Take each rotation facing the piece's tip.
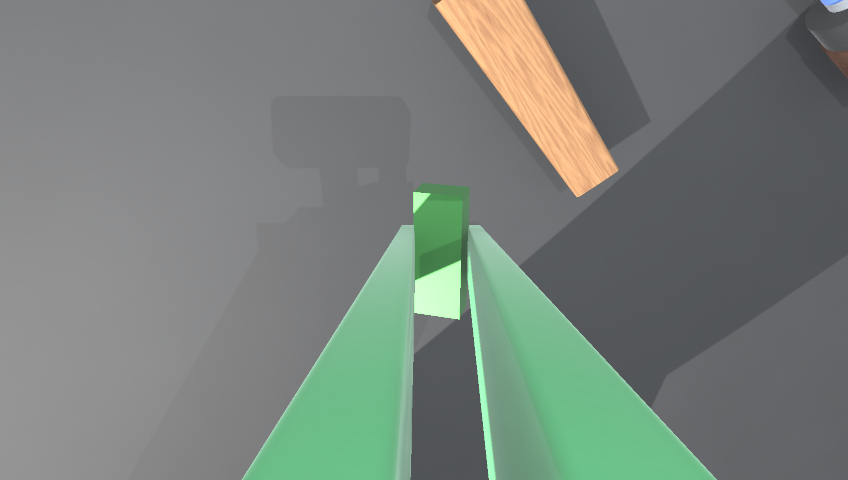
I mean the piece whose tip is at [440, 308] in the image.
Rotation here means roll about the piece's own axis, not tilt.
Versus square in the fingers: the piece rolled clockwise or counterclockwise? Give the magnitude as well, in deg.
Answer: counterclockwise, 16.6°

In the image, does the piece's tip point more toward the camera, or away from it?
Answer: away
